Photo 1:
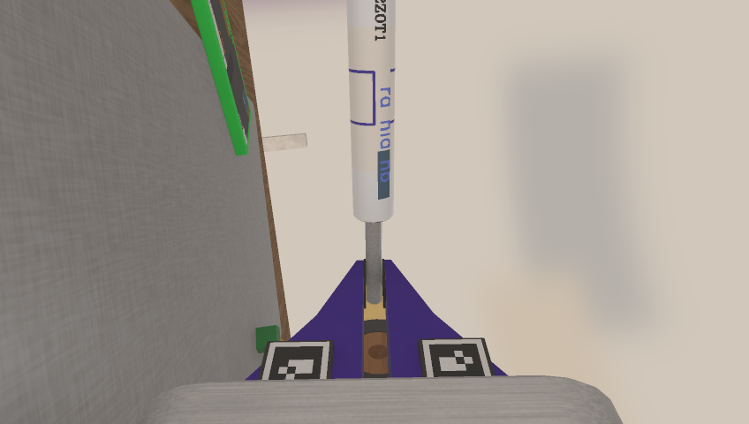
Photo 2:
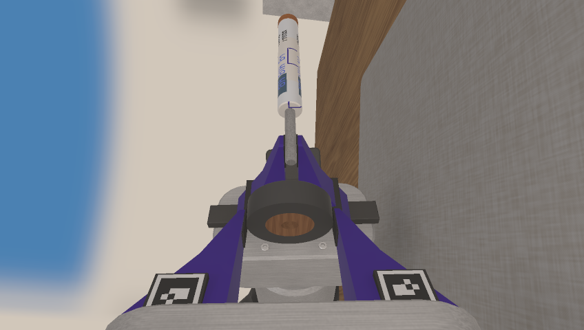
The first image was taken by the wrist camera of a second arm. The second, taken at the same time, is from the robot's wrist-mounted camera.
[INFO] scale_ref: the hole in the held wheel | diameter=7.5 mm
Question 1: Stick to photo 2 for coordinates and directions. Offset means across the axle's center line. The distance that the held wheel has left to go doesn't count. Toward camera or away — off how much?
5.7 mm away from the camera.
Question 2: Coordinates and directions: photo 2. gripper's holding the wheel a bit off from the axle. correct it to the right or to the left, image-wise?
to the right
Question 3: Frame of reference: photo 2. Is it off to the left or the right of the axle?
left
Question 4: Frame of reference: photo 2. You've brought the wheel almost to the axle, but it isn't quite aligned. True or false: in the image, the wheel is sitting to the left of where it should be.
True
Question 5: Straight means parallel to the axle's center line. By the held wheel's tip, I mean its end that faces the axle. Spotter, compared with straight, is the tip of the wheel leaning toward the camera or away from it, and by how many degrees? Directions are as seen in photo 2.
Away from the camera, 2°
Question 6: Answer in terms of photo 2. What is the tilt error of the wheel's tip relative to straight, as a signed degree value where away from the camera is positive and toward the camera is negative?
+2°
